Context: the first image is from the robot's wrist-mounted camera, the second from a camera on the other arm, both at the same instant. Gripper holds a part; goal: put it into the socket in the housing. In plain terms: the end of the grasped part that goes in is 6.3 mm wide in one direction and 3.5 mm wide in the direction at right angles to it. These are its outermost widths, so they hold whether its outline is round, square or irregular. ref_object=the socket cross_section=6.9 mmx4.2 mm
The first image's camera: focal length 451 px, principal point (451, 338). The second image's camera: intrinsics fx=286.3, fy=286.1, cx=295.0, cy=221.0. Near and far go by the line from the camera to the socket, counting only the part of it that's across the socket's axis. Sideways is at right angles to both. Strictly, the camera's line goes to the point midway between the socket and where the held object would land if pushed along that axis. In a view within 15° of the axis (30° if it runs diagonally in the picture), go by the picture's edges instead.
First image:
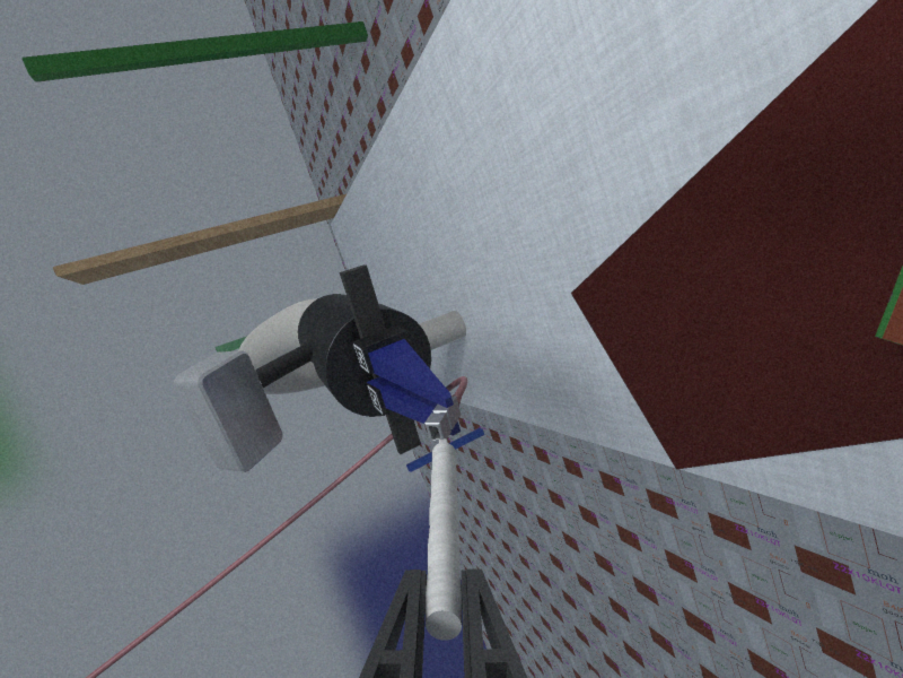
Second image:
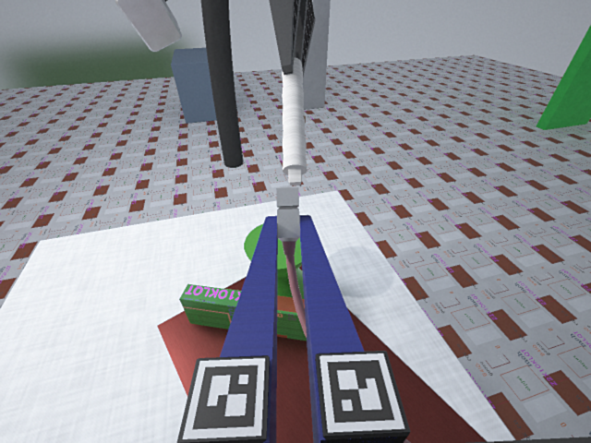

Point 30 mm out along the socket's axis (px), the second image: (285, 123)
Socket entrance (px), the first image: (434, 433)

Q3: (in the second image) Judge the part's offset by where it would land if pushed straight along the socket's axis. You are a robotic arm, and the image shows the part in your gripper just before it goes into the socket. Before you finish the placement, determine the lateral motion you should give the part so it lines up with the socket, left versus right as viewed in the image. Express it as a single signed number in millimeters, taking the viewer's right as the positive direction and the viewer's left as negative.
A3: -3.7 mm

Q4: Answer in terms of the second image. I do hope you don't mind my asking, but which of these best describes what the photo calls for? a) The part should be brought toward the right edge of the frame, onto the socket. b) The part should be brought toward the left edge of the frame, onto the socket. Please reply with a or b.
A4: b

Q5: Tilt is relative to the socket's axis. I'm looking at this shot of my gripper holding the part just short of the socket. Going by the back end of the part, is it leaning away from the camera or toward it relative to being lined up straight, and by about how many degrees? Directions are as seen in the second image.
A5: Away from the camera, 20.6°

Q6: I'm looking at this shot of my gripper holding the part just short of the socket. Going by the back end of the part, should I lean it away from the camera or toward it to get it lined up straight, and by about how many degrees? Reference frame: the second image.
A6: Toward the camera, 20.6°
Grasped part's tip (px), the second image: (295, 183)
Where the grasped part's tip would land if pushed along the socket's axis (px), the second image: (295, 189)
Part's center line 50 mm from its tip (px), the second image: (293, 103)

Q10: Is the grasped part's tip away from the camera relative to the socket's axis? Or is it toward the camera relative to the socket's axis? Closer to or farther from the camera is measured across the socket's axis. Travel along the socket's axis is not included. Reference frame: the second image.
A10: Away

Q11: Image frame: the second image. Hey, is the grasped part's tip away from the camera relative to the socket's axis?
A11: Yes
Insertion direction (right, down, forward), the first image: [0.33, -0.40, 0.85]
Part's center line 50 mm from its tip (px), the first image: (444, 534)
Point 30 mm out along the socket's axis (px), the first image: (405, 479)
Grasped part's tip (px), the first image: (444, 444)
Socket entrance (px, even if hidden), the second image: (287, 188)
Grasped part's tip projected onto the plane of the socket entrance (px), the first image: (446, 440)

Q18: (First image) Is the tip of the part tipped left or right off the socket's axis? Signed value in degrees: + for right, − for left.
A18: -16.3

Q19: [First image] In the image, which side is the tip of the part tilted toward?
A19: Left
